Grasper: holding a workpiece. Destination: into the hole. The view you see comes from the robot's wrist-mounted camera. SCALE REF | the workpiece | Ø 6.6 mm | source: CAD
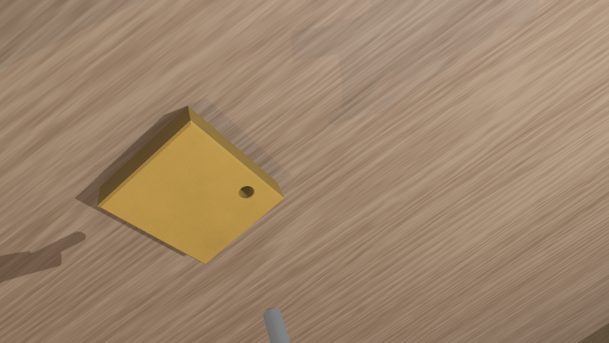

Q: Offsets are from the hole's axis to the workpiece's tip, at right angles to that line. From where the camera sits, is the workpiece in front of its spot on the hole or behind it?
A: in front

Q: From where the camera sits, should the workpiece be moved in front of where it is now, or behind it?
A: behind

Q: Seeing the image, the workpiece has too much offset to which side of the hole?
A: The left

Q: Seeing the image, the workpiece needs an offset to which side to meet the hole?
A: The right
